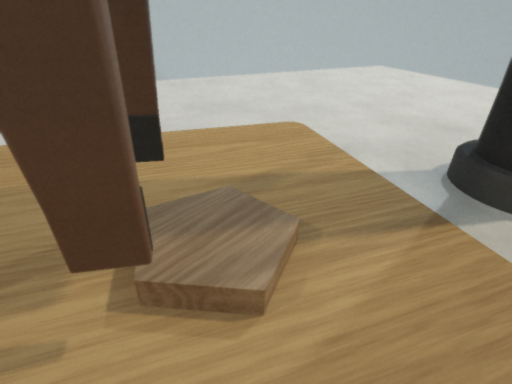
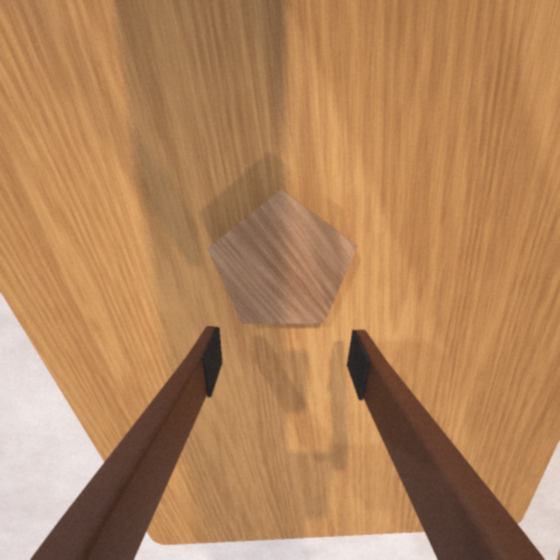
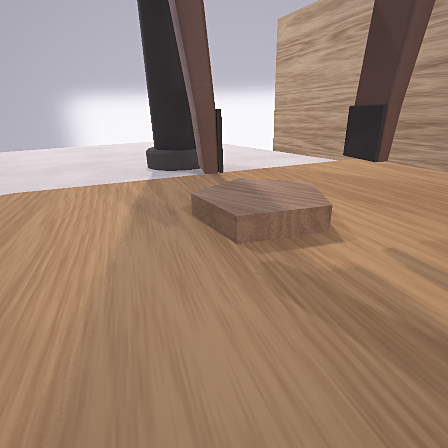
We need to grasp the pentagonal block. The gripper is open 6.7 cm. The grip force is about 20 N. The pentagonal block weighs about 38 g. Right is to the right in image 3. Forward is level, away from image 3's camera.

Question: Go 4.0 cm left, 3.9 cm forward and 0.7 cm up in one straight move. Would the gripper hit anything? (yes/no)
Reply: no
